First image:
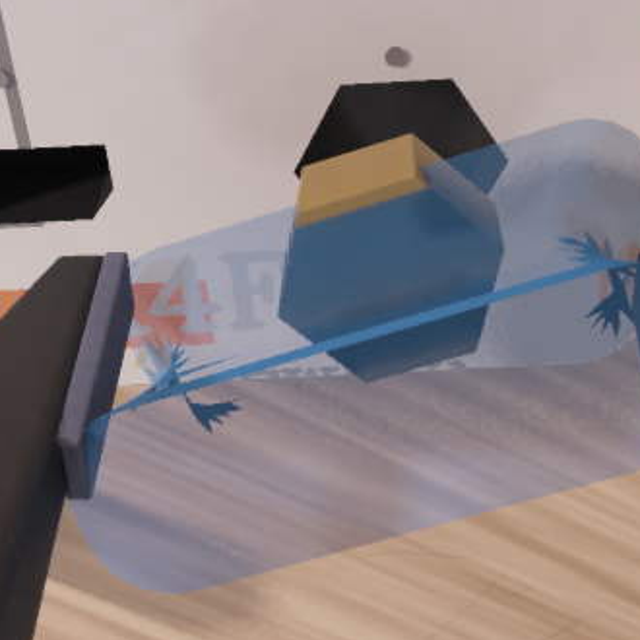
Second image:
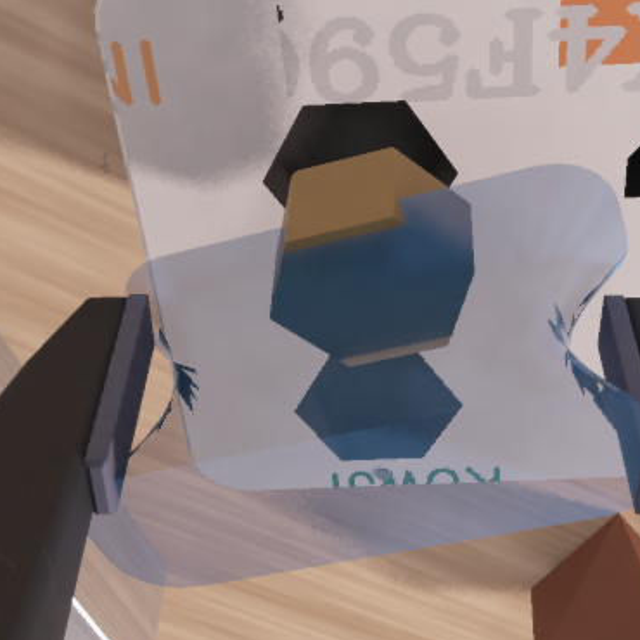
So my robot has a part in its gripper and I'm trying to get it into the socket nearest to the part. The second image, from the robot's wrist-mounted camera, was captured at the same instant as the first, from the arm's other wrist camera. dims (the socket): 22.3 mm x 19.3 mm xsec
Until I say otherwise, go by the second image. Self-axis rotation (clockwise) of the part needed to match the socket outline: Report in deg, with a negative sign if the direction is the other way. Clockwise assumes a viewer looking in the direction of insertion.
15
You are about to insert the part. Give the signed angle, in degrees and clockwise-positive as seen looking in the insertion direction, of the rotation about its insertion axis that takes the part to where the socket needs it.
+15°
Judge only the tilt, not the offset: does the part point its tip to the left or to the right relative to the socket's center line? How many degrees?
0°
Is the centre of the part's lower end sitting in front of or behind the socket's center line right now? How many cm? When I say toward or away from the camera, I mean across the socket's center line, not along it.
0.13 cm in front
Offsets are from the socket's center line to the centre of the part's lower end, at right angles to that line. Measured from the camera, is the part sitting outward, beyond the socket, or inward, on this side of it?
Inward
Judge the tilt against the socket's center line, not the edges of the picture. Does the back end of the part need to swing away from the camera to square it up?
No
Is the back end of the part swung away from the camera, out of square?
Yes
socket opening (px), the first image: (401, 166)
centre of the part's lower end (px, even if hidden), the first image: (387, 230)
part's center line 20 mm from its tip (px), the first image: (391, 332)
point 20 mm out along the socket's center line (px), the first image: (404, 273)
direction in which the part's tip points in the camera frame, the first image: [-0.02, -0.47, 0.88]
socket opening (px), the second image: (360, 177)
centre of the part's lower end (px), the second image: (371, 222)
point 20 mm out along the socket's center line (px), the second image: (357, 287)
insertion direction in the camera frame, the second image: [0.00, -0.65, 0.76]
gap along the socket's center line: 1.04 cm
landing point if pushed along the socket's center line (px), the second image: (372, 168)
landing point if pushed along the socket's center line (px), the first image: (387, 177)
